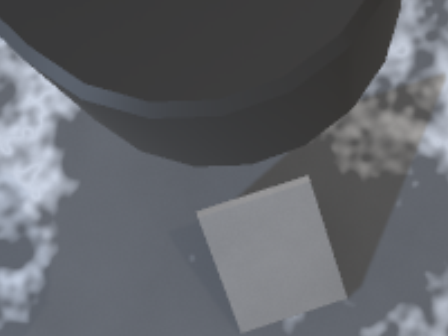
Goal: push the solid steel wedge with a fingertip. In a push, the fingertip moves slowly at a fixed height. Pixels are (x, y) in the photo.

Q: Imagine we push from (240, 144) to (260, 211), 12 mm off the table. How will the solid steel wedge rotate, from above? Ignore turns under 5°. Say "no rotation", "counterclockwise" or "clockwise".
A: no rotation
